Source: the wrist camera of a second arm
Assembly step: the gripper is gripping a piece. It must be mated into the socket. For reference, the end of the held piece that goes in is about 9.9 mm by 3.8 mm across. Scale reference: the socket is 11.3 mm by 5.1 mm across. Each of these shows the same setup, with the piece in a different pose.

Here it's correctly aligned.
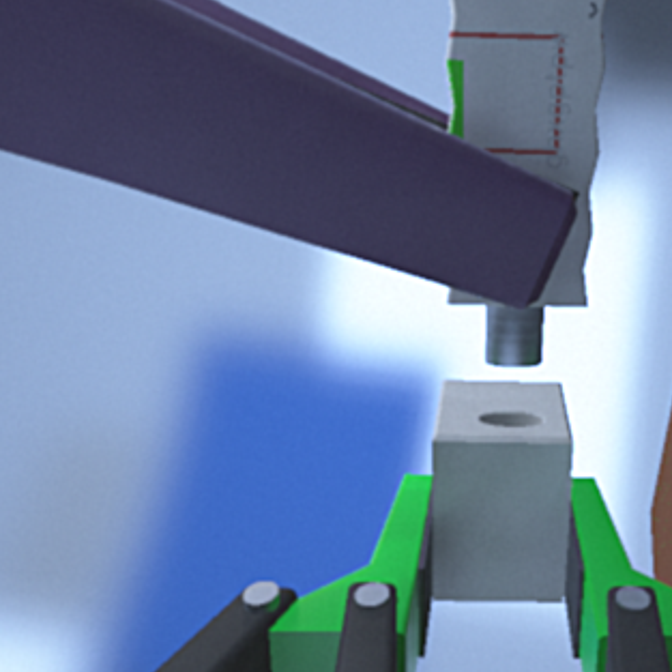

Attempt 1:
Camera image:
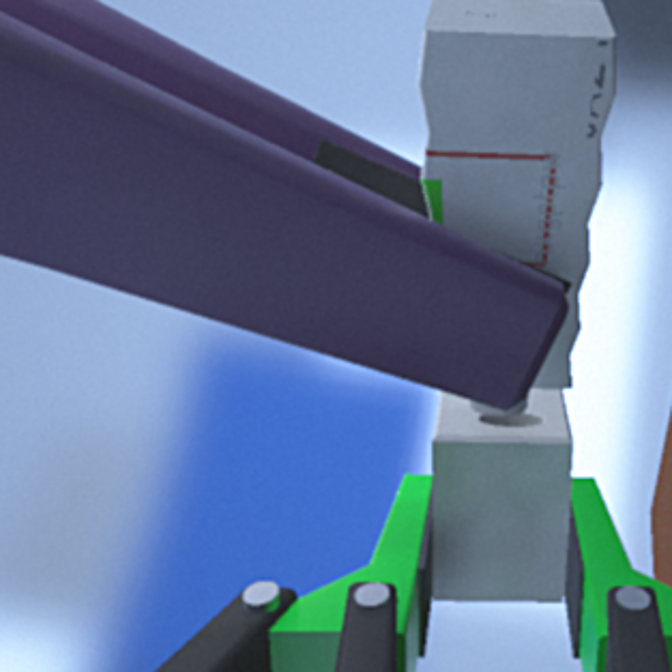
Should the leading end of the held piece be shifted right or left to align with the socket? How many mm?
2.2 mm right
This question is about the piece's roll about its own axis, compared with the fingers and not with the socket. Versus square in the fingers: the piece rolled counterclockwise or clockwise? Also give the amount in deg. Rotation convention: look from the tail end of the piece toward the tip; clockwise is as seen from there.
0°
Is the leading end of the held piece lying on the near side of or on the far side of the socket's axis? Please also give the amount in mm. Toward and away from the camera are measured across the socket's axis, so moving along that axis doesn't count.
0.2 mm to the near side
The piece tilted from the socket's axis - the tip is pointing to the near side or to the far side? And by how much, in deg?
20° to the far side
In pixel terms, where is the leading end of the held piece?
(499, 408)
